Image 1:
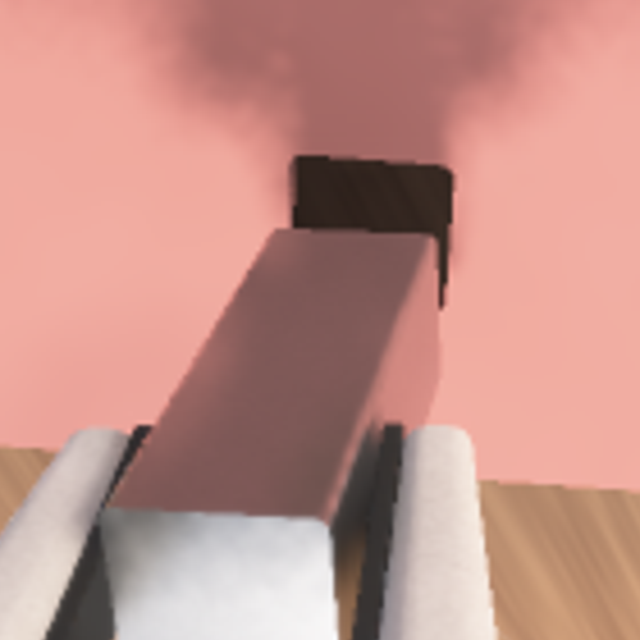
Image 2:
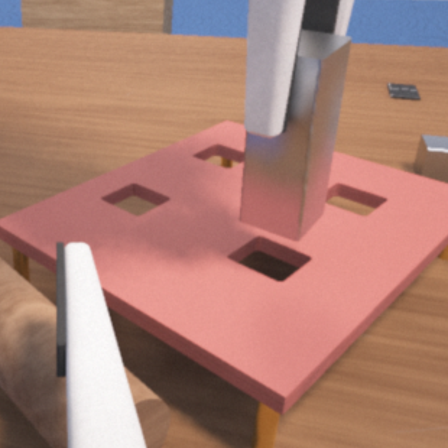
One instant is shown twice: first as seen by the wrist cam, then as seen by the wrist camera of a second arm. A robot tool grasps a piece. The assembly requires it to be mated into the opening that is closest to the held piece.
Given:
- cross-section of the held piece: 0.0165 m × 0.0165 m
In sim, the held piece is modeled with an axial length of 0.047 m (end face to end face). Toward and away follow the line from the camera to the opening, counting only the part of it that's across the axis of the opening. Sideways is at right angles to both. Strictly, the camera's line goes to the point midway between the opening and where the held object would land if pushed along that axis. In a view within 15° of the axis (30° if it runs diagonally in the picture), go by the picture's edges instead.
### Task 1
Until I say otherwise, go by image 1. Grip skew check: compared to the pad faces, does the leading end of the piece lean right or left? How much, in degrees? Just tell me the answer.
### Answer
right, 6°

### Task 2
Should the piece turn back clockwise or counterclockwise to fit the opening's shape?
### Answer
clockwise

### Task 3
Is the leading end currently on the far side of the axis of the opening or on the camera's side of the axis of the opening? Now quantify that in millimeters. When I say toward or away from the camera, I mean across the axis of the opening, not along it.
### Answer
far side, 1.6 mm

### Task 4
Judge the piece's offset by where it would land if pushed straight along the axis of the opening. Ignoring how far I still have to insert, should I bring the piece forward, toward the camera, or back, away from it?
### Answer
I should bring it forward.

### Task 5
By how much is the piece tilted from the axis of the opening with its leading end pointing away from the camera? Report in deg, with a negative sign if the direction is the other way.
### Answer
-2

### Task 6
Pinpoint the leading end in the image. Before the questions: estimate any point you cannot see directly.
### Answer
(356, 307)

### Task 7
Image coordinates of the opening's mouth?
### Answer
(368, 235)

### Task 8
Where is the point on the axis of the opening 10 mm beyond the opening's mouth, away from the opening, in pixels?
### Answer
(360, 276)

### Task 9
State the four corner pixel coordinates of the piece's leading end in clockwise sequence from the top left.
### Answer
(267, 227), (436, 234), (441, 384), (279, 376)

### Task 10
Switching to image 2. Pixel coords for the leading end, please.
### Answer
(281, 216)

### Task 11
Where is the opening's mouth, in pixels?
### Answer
(269, 257)

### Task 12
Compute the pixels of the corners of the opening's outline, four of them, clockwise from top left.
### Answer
(225, 257), (258, 234), (314, 257), (281, 283)

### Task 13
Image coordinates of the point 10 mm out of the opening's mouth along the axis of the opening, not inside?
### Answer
(274, 226)

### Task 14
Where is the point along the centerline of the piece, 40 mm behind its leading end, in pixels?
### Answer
(298, 73)

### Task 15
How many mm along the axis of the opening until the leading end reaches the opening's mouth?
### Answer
13.7 mm

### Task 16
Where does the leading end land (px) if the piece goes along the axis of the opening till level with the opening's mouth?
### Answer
(274, 259)

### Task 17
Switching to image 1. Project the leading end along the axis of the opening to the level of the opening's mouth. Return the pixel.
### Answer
(368, 249)

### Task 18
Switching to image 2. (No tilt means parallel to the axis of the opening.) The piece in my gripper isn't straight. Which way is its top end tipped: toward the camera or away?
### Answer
Toward the camera.

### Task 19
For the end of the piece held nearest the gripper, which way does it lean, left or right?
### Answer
left

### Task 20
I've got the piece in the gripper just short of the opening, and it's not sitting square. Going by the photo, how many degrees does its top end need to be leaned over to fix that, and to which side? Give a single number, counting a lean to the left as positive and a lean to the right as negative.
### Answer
-2°
